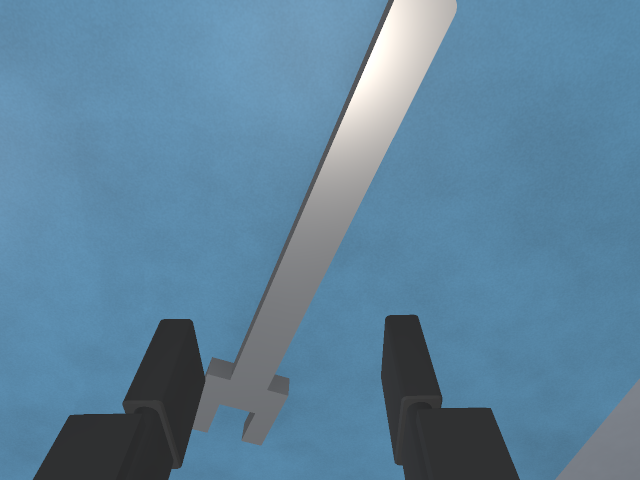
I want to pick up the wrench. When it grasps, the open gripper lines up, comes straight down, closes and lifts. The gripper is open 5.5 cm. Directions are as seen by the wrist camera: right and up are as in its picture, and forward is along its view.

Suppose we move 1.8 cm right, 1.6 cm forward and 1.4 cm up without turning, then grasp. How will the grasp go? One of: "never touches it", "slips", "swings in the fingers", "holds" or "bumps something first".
never touches it

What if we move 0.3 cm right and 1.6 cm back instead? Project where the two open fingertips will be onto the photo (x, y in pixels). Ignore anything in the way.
(195, 367) and (403, 363)

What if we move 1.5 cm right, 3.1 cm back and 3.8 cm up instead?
(226, 218) and (466, 213)
